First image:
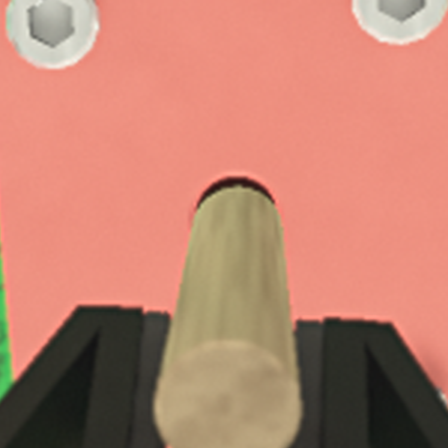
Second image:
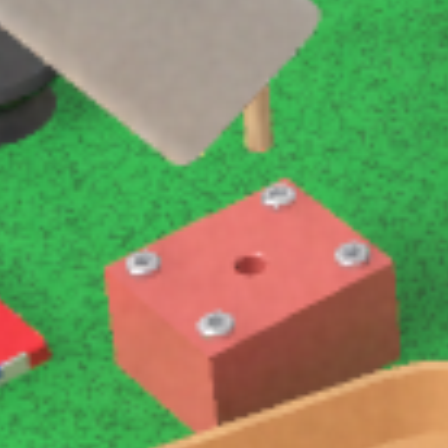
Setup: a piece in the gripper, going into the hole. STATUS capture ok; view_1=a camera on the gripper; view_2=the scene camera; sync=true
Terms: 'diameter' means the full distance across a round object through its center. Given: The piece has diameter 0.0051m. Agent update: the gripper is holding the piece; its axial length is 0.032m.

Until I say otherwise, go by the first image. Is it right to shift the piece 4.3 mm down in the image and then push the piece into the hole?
Yes. It's already straight, so go ahead.
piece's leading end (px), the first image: (237, 231)
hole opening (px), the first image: (235, 217)
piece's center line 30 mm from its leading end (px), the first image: (228, 396)
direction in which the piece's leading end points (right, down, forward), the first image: [0.13, -0.28, 0.95]
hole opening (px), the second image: (251, 263)
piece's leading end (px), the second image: (260, 144)
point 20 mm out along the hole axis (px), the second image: (242, 179)
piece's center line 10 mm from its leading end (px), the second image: (256, 101)
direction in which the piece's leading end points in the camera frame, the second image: [0.01, 0.84, 0.54]
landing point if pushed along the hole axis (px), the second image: (271, 256)
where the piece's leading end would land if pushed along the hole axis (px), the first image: (241, 159)
